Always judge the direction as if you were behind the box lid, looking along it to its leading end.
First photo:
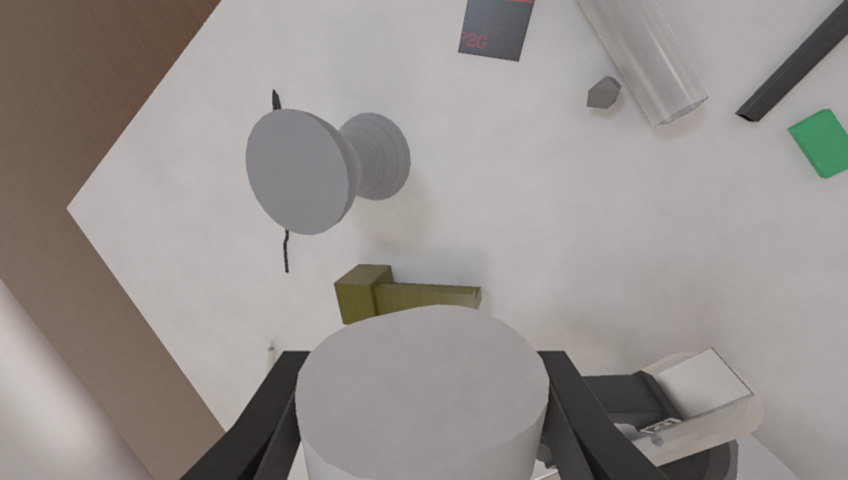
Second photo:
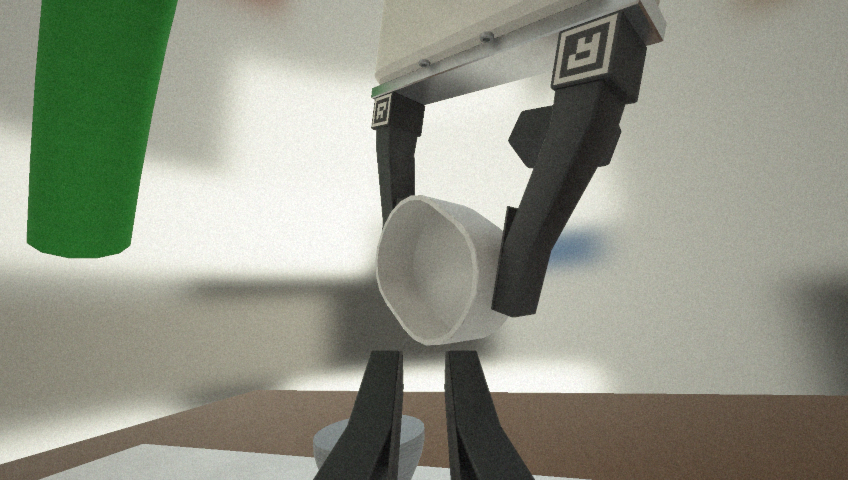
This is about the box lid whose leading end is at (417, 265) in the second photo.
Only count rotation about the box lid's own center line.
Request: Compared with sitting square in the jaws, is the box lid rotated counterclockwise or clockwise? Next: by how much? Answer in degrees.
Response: 22.7° counterclockwise
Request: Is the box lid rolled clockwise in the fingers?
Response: No
